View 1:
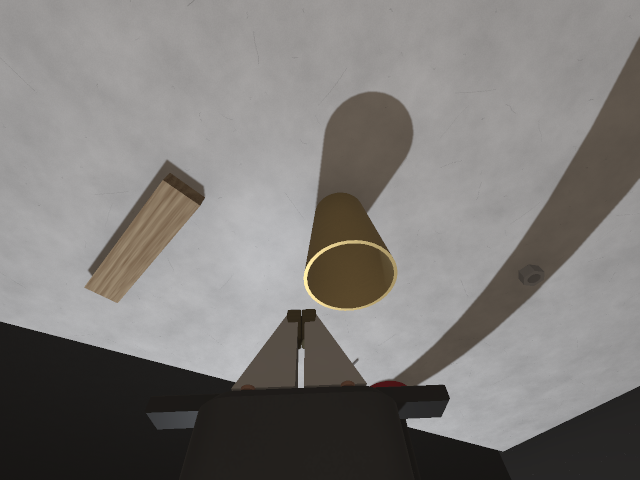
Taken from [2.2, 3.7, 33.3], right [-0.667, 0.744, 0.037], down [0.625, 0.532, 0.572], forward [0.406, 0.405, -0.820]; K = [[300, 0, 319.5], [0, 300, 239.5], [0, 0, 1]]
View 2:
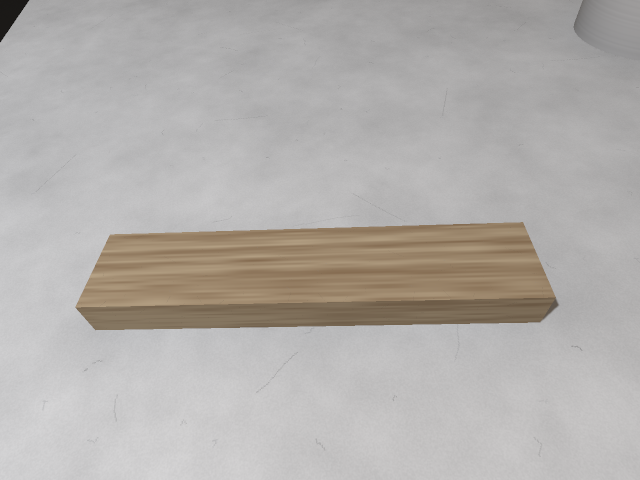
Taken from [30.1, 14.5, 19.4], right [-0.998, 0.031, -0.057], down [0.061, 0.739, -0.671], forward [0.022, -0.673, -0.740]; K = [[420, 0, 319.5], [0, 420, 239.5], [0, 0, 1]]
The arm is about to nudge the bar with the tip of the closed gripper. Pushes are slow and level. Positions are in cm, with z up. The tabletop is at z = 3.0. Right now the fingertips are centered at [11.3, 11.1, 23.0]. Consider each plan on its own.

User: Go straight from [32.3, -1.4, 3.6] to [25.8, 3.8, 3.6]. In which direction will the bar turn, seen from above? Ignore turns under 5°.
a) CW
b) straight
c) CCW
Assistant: a

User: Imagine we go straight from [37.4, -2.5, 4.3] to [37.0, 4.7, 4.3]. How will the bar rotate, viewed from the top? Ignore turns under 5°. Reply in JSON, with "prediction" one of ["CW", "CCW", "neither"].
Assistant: {"prediction": "CCW"}

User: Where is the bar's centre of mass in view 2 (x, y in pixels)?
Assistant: [311, 275]

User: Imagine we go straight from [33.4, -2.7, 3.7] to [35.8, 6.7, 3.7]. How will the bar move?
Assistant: It slides, and turns counterclockwise by about 40° (seen from above).

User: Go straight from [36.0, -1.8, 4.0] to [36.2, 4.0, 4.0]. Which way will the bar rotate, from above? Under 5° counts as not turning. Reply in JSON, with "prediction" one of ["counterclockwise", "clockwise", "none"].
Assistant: {"prediction": "counterclockwise"}

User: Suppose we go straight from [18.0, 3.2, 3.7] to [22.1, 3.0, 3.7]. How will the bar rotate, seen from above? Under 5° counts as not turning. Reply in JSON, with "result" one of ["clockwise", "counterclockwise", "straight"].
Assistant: {"result": "straight"}
